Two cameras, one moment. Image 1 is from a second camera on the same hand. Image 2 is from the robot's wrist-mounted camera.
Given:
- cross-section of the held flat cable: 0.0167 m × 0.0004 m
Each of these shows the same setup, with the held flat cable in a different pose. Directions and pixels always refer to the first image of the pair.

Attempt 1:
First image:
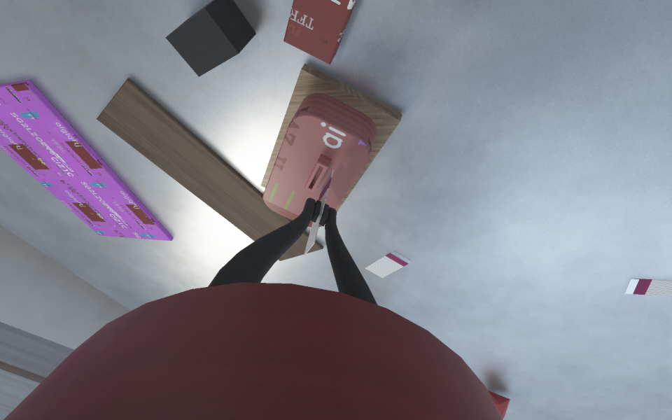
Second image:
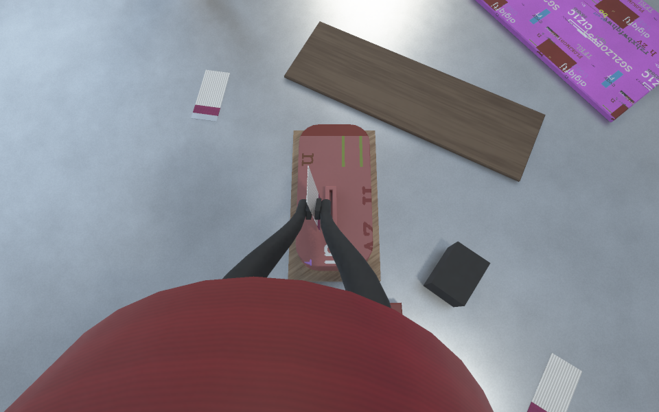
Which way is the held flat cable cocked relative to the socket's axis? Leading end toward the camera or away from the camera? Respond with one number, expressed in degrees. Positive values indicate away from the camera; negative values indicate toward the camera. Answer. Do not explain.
-7
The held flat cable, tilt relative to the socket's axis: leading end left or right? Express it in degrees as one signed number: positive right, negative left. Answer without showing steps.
-6
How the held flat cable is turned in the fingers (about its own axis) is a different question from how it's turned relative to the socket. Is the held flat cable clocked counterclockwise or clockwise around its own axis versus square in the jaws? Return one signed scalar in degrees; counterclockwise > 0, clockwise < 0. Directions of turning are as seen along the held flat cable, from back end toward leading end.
0
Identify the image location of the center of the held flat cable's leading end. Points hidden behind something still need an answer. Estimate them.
(327, 179)
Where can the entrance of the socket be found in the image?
(315, 178)
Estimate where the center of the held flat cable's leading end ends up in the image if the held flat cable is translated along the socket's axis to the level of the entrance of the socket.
(329, 175)
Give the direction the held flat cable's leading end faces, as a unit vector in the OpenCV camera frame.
[0.19, -0.84, 0.52]

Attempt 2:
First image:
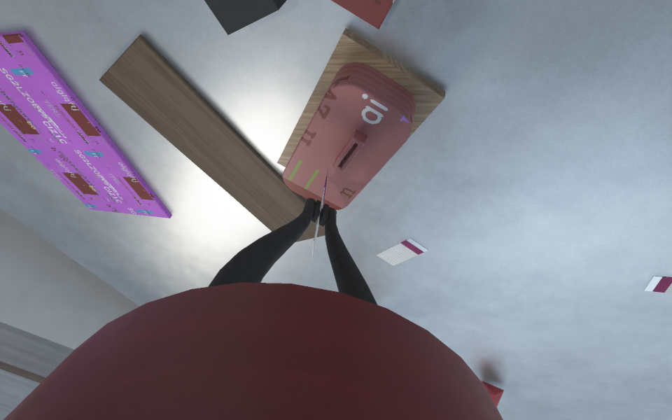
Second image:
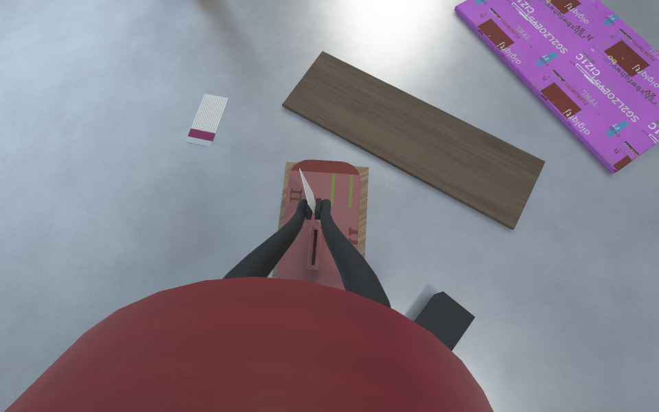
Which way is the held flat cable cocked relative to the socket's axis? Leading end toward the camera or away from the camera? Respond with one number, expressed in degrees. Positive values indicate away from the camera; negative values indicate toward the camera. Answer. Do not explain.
-4
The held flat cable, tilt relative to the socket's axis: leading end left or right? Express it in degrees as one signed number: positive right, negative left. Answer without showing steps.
-9
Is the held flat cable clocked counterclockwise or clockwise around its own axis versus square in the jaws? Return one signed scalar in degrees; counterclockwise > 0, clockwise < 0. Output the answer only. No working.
14
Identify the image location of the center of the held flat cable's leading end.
(326, 180)
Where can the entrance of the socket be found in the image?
(347, 156)
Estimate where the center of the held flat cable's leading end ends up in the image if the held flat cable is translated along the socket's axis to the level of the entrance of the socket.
(330, 171)
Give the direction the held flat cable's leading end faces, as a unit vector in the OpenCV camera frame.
[0.14, -0.83, 0.54]

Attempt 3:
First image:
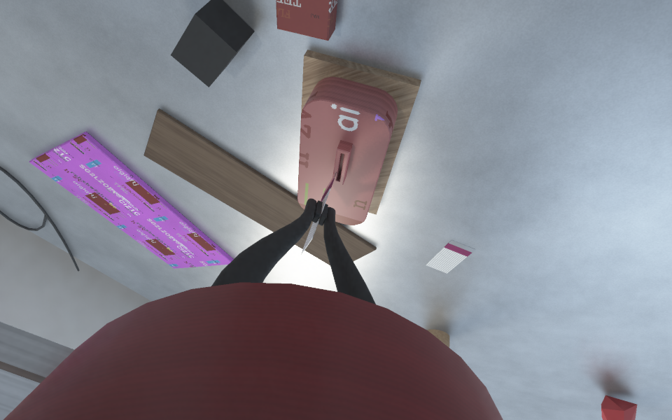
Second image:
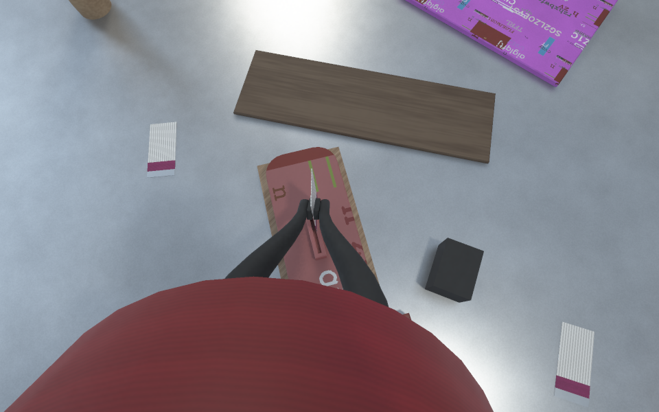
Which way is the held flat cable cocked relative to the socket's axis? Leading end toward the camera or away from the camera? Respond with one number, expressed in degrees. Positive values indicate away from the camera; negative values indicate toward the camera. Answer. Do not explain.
-1
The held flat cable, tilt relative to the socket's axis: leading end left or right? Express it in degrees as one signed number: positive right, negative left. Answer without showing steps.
-1
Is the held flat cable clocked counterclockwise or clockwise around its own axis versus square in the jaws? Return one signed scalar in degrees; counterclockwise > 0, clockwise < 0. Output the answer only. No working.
0
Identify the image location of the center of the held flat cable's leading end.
(330, 181)
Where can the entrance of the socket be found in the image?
(340, 168)
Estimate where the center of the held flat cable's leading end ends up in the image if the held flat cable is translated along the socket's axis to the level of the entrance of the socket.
(331, 179)
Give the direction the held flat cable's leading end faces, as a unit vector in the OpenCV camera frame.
[0.25, -0.77, 0.59]
